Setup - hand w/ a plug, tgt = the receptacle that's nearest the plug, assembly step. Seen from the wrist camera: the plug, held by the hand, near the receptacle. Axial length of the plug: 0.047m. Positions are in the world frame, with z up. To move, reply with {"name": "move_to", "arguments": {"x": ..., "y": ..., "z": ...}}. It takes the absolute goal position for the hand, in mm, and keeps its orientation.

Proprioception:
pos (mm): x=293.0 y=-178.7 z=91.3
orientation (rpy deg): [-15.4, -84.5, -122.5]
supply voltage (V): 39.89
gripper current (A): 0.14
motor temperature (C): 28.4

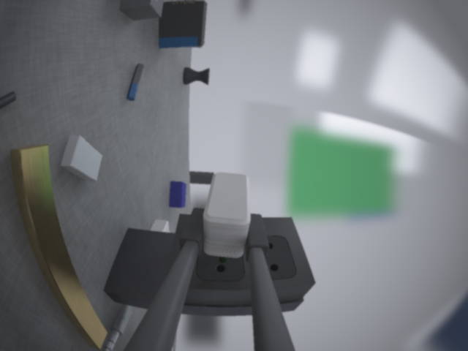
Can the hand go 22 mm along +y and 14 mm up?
{"name": "move_to", "arguments": {"x": 293.0, "y": -156.7, "z": 105.3}}
